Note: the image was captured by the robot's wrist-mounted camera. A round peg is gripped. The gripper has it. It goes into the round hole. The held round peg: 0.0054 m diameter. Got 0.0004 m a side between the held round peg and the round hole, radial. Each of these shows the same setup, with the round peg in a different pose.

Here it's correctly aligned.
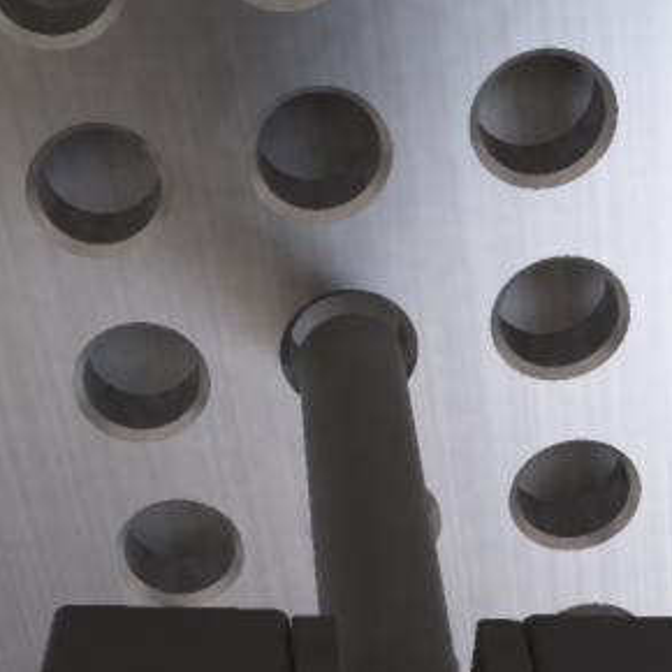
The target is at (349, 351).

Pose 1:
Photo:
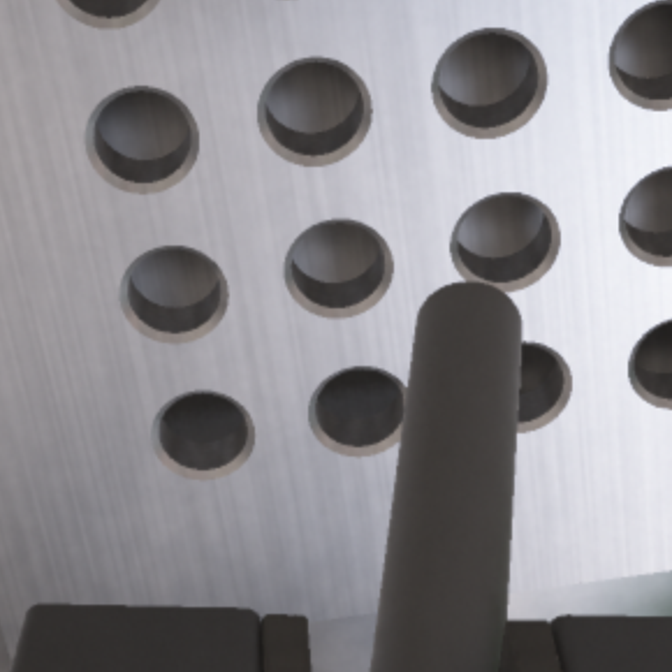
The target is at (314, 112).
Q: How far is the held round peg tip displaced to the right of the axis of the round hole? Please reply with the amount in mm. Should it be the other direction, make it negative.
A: 6.5
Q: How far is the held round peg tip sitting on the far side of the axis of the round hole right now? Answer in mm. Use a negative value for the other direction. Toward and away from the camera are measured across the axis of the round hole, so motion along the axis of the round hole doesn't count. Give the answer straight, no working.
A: 1.4
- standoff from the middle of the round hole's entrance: 27.7 mm

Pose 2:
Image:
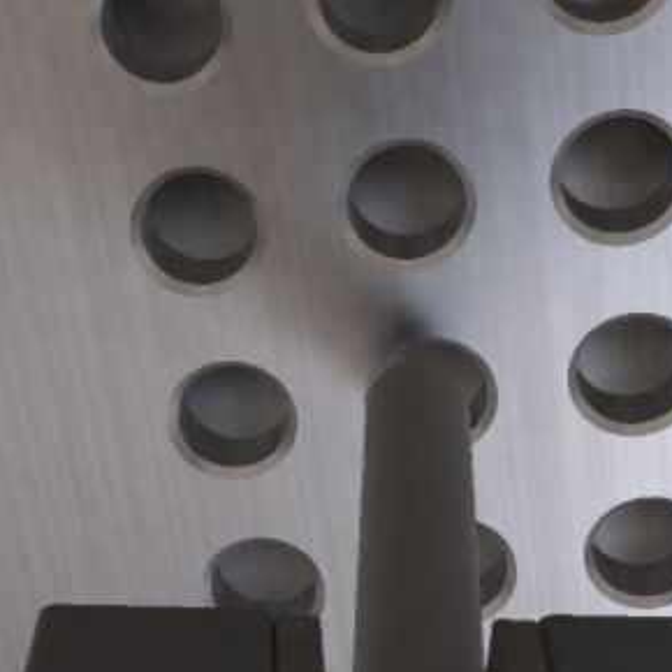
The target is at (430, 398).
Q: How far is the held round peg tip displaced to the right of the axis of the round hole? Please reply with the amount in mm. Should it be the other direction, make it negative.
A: -0.7
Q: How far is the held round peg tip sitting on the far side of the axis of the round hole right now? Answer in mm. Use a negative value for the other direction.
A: -1.3
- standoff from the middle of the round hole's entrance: 3.2 mm

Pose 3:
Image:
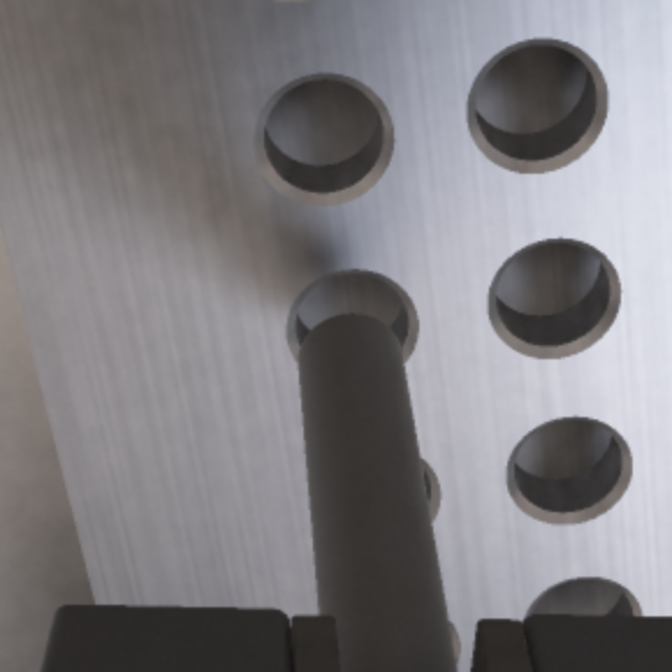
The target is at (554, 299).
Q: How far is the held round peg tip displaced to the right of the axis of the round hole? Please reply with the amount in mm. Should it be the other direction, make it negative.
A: -11.1
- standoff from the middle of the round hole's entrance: 5.2 mm

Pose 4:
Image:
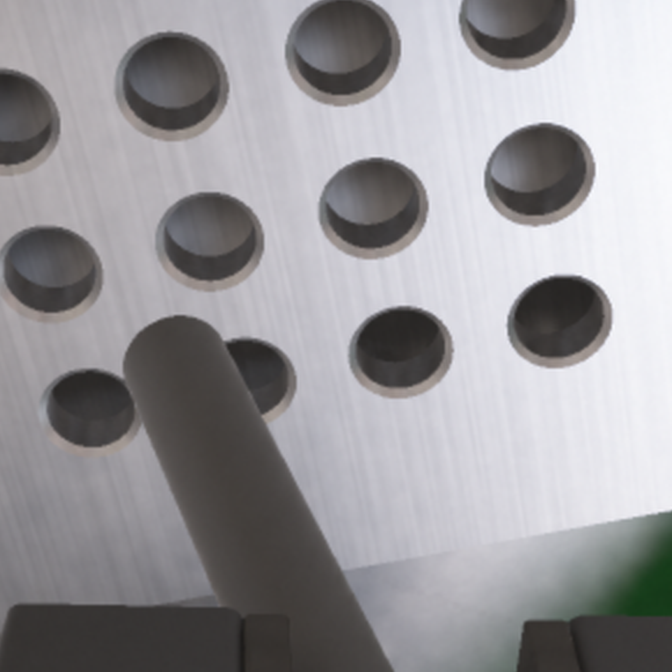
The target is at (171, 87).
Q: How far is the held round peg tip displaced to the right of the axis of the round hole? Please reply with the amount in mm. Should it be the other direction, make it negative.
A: 0.4
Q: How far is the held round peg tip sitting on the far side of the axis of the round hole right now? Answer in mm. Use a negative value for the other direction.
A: 2.5
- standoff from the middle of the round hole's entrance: 30.1 mm

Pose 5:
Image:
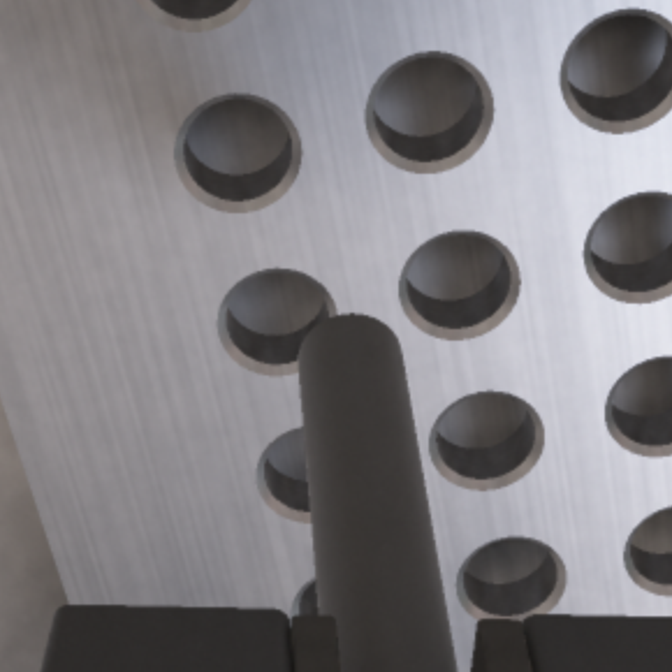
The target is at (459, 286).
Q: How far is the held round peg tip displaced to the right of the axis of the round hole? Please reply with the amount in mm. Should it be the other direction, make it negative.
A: -6.6
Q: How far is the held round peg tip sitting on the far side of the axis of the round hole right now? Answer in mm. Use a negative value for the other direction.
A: -5.1
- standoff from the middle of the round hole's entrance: 14.7 mm
